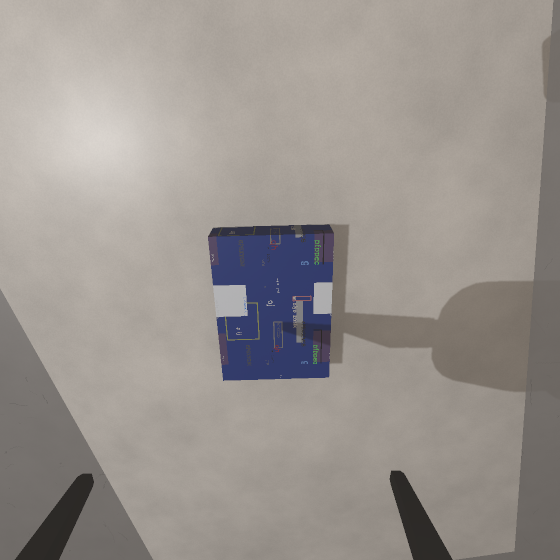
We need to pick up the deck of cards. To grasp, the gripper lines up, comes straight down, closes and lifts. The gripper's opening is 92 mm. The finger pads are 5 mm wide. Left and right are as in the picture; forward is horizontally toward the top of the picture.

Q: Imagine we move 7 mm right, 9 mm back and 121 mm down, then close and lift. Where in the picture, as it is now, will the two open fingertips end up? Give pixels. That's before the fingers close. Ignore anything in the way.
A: (194, 313) and (343, 312)

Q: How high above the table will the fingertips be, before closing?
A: 7 mm

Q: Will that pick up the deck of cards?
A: Yes.

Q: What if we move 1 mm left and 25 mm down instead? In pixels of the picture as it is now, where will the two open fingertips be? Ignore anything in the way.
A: (119, 417) and (367, 415)

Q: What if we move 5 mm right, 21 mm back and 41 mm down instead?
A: (157, 429) and (369, 427)
